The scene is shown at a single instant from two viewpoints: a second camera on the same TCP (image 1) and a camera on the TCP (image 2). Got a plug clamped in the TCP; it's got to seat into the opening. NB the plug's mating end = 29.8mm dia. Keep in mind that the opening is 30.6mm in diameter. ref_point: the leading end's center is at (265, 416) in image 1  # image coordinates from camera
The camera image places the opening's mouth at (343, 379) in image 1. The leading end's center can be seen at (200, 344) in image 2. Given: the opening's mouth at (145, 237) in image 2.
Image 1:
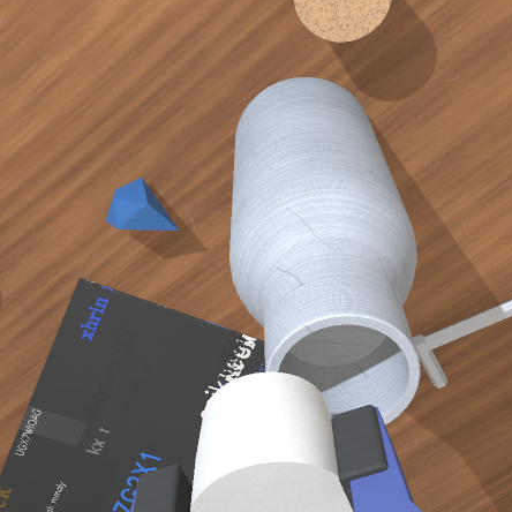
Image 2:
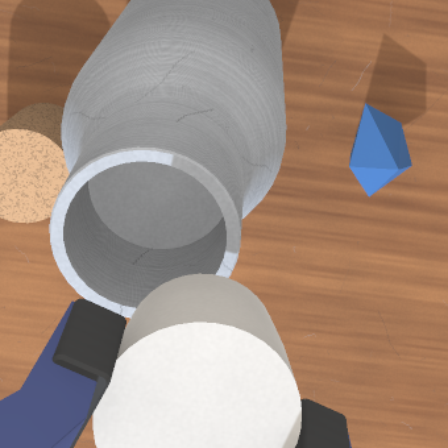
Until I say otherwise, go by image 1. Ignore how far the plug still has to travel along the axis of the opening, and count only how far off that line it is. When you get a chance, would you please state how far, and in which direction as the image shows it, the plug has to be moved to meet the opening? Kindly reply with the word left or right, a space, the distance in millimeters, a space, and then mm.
right 17.9 mm

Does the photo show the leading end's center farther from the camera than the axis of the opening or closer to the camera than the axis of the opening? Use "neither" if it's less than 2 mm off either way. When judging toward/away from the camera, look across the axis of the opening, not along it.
Closer

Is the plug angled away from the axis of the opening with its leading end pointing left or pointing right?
Left

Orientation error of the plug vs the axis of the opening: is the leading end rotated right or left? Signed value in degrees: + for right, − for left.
-2.1

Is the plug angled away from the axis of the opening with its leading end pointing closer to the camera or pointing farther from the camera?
Closer
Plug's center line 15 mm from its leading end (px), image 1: (270, 477)
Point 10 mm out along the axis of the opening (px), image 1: (348, 409)
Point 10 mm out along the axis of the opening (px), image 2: (137, 264)
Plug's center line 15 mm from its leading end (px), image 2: (199, 389)
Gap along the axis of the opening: 12.9 mm
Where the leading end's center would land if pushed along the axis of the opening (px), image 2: (205, 304)
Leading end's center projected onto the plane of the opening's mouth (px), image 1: (264, 376)

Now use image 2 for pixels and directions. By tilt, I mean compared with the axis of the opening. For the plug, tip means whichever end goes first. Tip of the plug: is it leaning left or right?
Left.

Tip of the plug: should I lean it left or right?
Right.

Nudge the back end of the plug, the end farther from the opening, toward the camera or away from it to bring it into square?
Away from it
